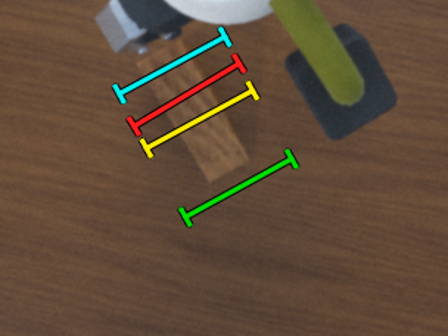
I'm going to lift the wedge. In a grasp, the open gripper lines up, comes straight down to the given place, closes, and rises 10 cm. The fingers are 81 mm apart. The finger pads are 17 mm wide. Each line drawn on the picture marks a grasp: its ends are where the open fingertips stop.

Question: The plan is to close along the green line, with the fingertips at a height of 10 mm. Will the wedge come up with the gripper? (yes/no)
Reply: no
